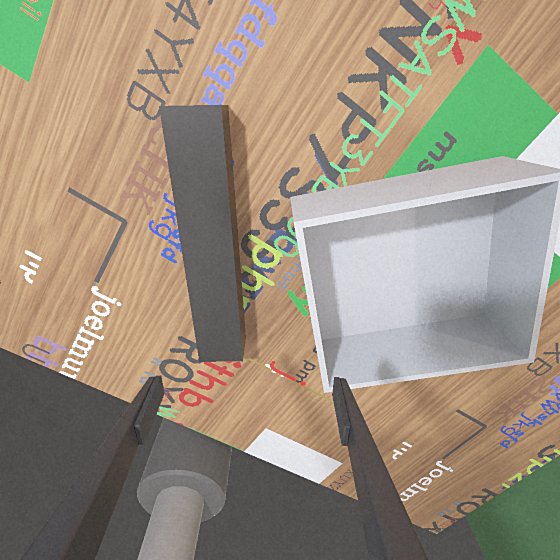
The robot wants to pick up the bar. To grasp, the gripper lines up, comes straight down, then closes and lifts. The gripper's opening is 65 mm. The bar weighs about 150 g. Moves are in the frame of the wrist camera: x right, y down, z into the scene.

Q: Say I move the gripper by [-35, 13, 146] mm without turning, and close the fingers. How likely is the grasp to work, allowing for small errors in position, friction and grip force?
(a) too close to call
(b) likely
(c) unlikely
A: a

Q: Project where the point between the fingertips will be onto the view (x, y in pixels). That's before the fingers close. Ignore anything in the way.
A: [221, 346]

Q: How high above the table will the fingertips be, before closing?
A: 7 mm
